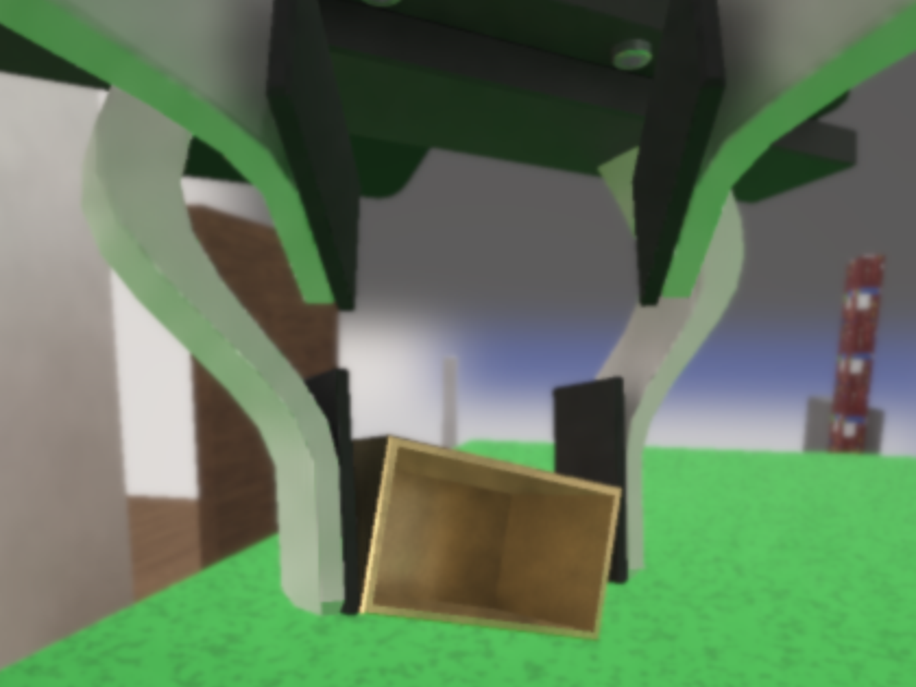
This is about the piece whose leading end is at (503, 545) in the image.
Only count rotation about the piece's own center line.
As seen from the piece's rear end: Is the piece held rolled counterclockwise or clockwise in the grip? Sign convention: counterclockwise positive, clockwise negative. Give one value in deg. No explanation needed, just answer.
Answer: 12.5
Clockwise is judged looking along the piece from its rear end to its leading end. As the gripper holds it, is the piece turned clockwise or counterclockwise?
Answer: counterclockwise
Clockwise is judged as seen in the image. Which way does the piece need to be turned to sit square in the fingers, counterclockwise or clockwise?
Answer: counterclockwise
